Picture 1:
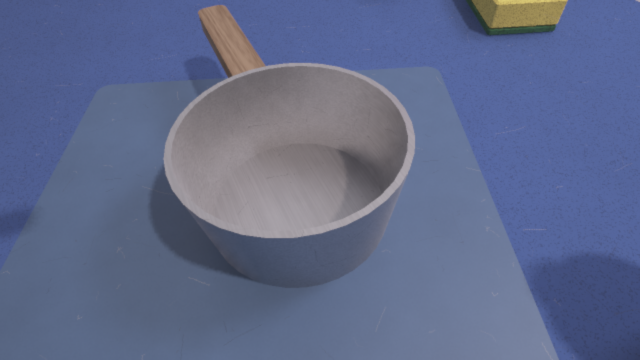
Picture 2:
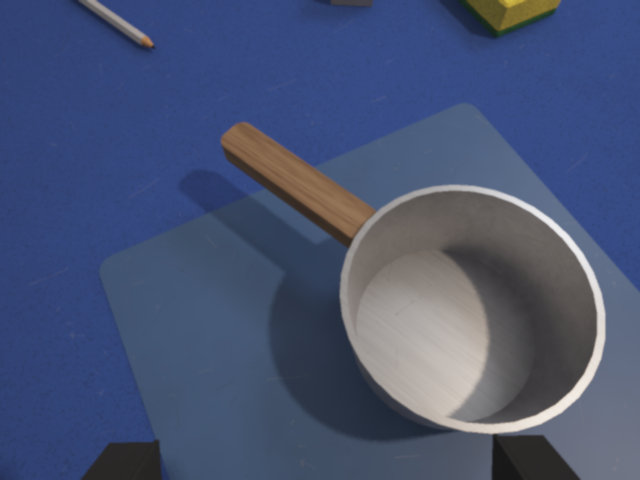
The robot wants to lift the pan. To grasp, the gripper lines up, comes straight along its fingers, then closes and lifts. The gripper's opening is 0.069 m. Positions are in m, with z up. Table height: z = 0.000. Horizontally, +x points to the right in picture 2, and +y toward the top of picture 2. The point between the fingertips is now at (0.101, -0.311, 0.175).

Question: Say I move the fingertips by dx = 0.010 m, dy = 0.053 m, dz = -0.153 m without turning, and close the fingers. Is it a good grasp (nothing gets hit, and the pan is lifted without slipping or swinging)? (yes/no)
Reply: no

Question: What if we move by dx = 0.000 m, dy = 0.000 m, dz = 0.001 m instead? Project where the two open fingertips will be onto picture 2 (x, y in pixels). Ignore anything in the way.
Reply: (160, 469) and (492, 463)

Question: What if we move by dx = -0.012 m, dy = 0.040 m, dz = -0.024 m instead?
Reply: (163, 319) and (401, 315)
